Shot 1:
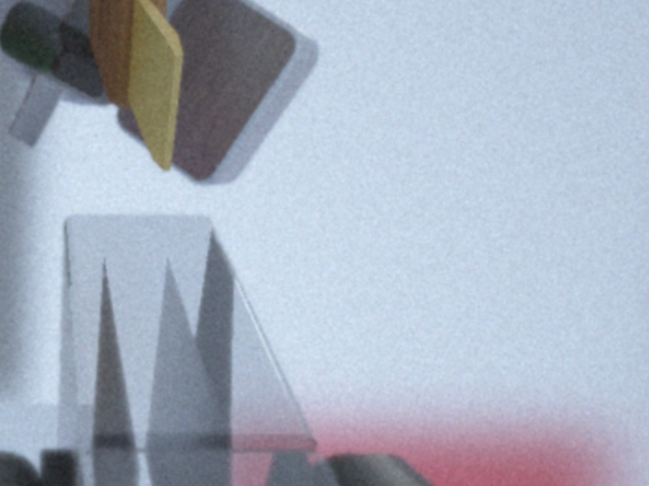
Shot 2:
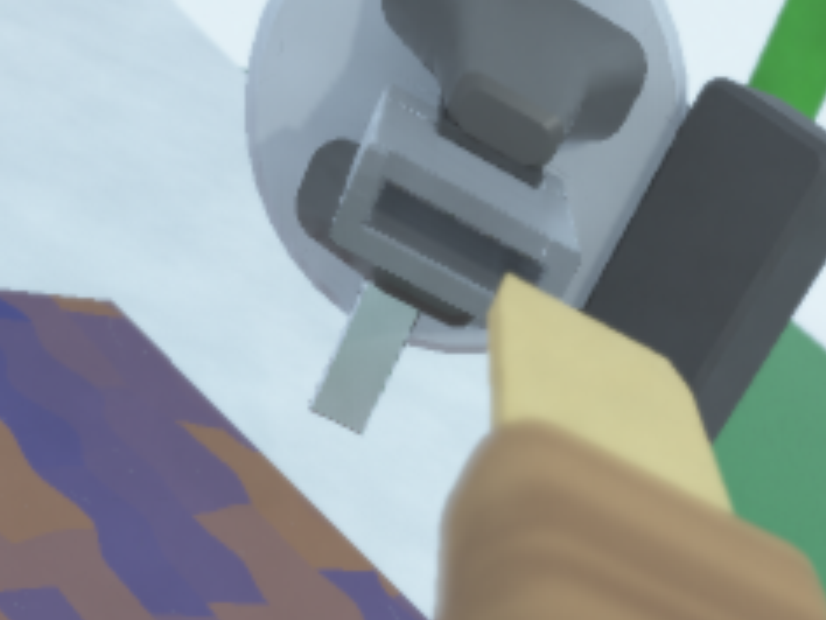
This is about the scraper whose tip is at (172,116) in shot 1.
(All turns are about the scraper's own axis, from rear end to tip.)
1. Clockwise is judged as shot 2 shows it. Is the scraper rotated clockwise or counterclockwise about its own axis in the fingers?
Clockwise

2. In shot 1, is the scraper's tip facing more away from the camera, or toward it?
Toward
